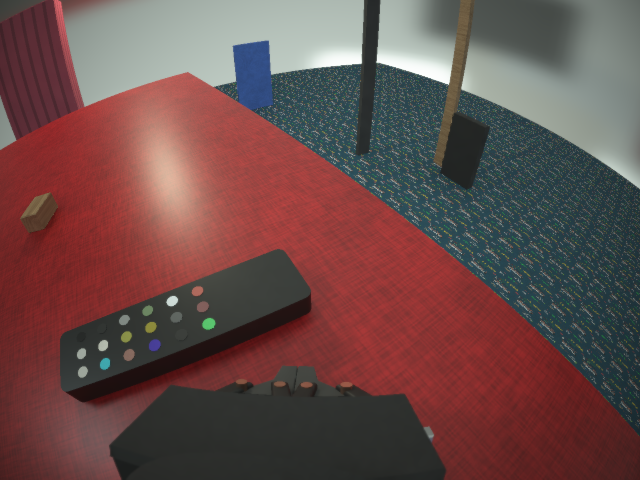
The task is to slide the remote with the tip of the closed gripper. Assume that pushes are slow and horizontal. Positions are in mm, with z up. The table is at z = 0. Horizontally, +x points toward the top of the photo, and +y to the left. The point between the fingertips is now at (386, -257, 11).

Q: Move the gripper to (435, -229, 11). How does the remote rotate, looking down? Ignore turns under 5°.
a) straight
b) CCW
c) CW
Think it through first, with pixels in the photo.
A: The push goes from (298, 379) to (251, 294).
In the photo, it goes mostly up.
The center of mass is at (175, 327).
The push's line passes right of the center of mass.
Pushing up, right of the center of mass, turns it counterclockwise.
Answer: b
